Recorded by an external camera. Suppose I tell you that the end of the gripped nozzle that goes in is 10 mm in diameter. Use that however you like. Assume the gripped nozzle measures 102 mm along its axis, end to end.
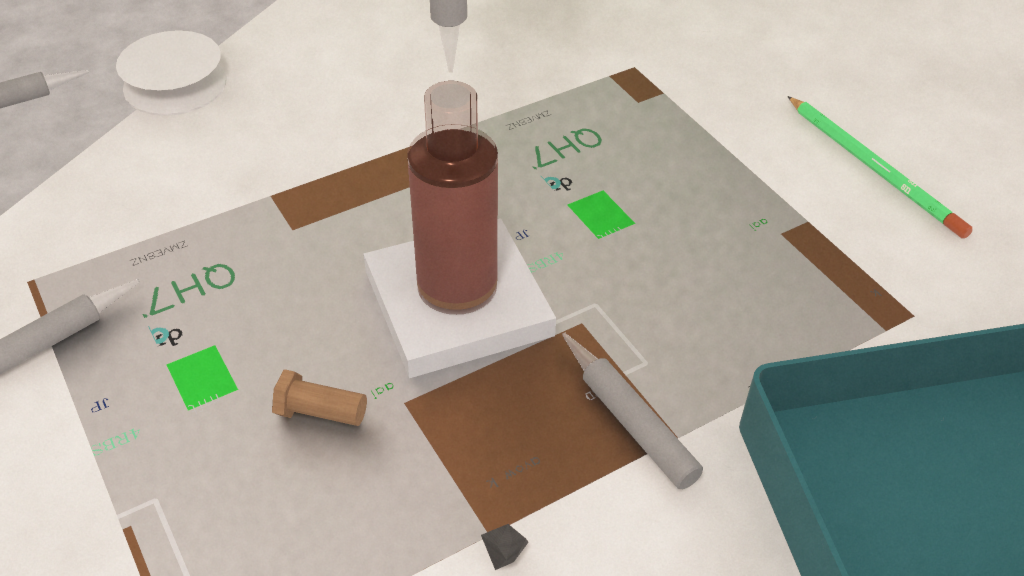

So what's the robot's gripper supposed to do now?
It's lined up and straight, so push it straight in.

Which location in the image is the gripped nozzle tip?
(450, 71)

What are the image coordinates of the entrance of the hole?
(450, 96)

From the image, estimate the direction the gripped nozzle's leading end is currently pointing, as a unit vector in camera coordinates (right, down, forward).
[-0.02, 0.68, 0.73]

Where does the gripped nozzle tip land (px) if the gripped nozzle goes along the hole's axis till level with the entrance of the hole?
(451, 94)

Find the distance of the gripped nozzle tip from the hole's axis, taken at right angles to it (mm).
2
